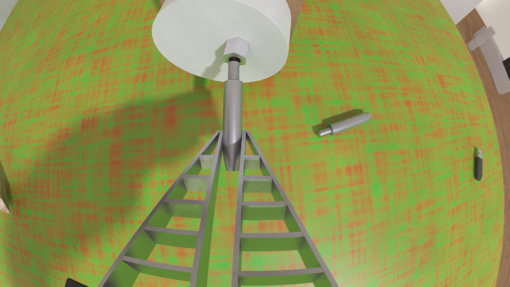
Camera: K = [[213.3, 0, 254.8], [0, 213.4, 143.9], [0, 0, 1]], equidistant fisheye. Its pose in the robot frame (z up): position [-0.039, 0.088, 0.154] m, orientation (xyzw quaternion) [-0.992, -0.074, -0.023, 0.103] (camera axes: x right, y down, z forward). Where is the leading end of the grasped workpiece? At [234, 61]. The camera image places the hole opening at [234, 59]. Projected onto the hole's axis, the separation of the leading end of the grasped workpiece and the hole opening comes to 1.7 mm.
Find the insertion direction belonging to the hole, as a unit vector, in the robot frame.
[0.01, 1.00, 0.00]

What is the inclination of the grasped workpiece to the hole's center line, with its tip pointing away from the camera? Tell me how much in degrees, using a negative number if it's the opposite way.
-8

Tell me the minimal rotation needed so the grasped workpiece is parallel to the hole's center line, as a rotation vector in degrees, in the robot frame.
[-10, 0, -9]

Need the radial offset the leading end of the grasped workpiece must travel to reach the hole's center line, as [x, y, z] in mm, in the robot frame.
[0.0, 0.0, -0.7]

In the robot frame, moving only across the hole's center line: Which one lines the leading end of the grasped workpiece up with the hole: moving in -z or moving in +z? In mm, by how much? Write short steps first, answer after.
Move right ≈ 0.1 mm, along [0.99, -0.01, -0.15]
Move away from the camera ≈ 0.7 mm, along [-0.15, 0.00, -0.99]
z: 0.1 × -0.15 + 0.7 × -0.99 = -0.7 mm
So: -z, 0.7 mm

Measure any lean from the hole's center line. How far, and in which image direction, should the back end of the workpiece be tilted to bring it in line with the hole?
10° to the left

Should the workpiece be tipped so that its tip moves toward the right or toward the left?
Its tip should move toward the right.

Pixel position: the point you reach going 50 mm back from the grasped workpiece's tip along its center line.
[232, 164]

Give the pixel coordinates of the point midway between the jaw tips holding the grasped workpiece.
[233, 134]

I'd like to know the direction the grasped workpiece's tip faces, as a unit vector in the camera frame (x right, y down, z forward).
[0.00, -1.00, 0.03]

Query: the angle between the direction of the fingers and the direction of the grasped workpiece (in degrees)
48 degrees

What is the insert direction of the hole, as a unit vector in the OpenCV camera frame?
[0.15, -0.97, 0.21]

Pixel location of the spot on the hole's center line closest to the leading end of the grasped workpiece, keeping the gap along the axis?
[234, 62]

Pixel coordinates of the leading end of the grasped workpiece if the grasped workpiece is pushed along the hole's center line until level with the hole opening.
[234, 59]
